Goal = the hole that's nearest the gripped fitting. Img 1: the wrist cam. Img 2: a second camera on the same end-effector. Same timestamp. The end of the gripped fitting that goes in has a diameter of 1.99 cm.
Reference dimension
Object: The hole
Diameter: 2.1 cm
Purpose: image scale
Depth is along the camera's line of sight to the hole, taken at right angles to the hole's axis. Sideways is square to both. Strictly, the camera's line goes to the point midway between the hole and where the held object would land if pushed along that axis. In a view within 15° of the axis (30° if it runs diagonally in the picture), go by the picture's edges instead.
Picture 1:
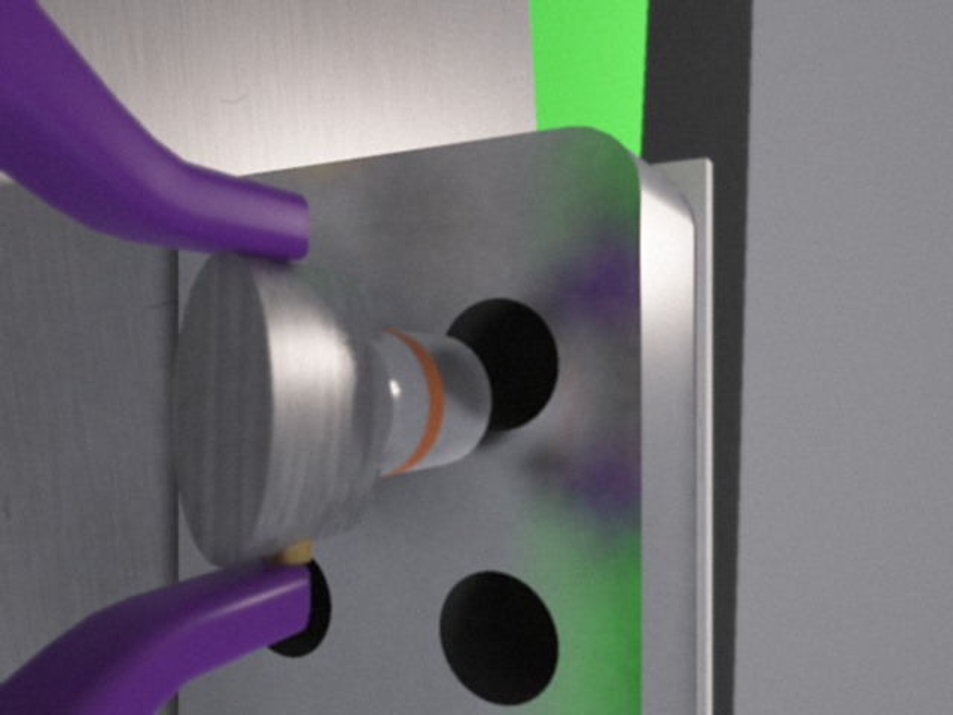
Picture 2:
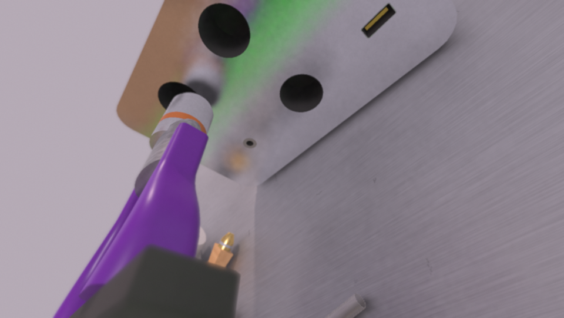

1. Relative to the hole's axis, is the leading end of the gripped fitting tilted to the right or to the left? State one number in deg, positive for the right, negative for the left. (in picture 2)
0
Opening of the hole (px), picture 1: (496, 364)
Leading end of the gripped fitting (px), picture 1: (440, 399)
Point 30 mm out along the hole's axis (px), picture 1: (389, 365)
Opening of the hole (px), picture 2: (179, 100)
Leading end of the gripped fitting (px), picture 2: (193, 108)
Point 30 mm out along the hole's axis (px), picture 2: (157, 141)
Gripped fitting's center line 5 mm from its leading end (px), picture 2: (190, 114)
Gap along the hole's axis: 5.8 mm
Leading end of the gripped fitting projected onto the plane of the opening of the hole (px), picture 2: (197, 101)
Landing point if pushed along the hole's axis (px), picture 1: (458, 398)
